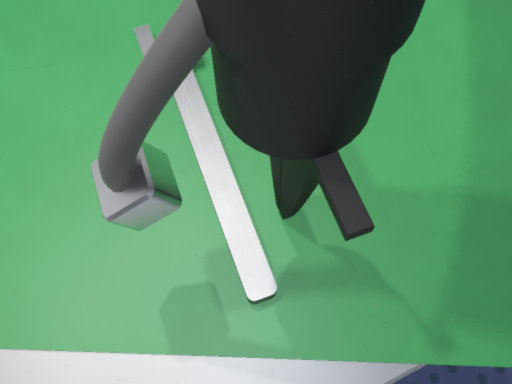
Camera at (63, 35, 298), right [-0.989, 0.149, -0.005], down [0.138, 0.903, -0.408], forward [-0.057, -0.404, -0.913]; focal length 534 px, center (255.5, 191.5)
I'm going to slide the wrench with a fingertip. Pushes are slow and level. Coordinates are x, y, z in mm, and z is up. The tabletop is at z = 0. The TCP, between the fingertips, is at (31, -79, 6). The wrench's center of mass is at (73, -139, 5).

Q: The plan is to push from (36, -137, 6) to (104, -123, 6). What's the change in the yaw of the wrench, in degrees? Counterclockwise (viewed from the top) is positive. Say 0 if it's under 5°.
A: -23
